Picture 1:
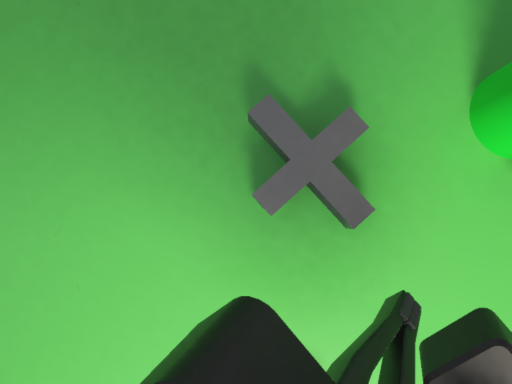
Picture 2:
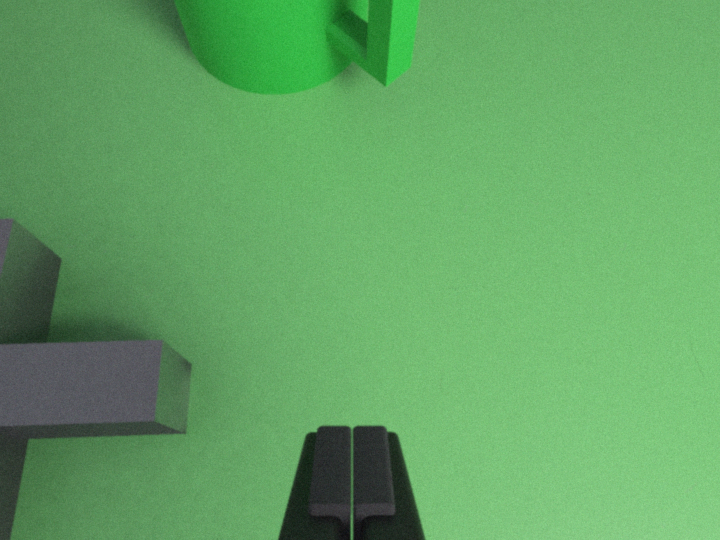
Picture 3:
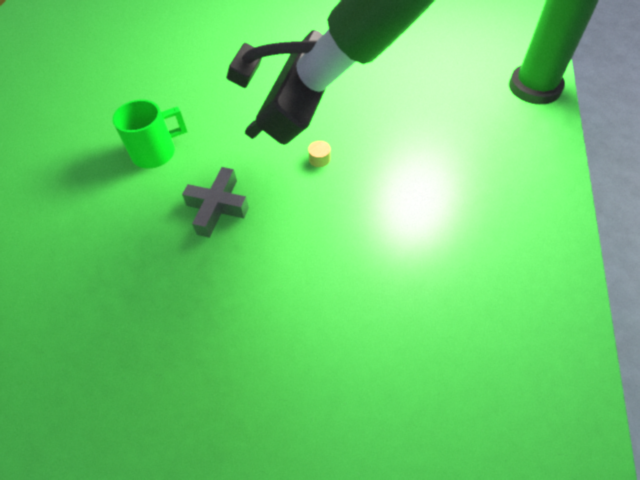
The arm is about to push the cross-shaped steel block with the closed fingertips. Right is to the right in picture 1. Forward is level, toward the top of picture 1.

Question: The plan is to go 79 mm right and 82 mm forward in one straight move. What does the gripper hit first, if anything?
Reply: Nothing
